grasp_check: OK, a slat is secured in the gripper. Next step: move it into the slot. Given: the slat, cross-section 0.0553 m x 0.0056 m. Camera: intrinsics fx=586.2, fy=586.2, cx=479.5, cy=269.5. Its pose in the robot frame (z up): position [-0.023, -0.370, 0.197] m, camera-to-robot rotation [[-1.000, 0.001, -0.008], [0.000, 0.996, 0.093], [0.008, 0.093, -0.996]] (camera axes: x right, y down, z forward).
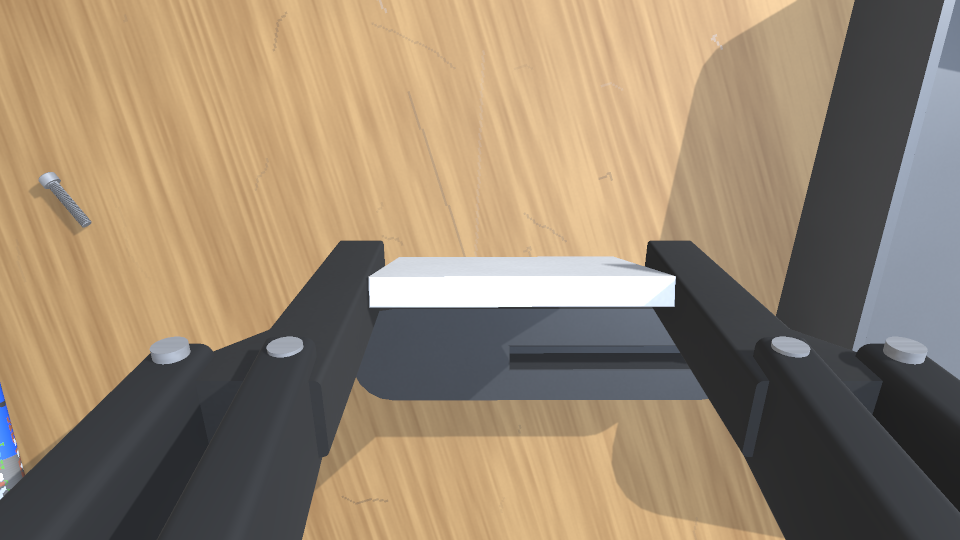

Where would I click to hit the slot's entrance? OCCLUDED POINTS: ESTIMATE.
(614, 358)
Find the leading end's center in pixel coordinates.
(506, 267)
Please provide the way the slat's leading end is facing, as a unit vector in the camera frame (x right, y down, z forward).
[-0.02, -0.10, 0.99]
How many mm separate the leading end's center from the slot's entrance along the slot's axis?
2.4 mm
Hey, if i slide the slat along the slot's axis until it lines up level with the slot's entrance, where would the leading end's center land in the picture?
(506, 266)
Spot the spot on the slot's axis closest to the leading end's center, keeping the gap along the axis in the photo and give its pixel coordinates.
(616, 360)
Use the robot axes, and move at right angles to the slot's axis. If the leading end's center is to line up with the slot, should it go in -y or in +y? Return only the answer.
+y
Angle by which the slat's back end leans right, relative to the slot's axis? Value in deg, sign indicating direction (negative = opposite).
0
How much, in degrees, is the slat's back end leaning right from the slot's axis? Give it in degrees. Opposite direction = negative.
0
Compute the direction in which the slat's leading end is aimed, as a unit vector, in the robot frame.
[0.01, -0.01, -1.00]
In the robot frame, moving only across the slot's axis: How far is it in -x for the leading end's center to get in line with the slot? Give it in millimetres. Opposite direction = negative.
29.0
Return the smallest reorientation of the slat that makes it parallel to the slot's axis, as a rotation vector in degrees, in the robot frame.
[0, 0, 0]
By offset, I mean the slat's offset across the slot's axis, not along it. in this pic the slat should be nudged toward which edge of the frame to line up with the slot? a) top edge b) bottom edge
b
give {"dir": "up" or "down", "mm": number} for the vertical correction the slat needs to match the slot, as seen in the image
{"dir": "down", "mm": 24.6}
